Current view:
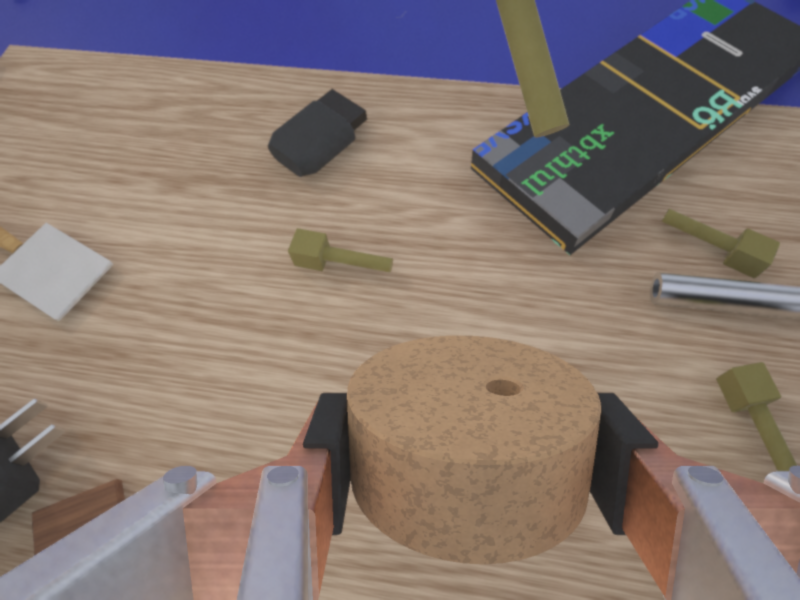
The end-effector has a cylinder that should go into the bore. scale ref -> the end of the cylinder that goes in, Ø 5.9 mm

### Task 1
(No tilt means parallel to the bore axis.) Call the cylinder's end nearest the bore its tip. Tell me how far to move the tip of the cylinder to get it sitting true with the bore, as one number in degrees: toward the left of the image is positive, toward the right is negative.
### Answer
20°
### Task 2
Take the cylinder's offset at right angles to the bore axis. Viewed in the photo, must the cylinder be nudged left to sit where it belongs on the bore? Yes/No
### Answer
Yes
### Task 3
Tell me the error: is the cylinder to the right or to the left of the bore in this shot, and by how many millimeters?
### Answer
To the right, 5.0 millimeters
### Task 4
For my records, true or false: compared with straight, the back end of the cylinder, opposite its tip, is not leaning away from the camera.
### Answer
False
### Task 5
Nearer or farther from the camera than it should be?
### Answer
farther
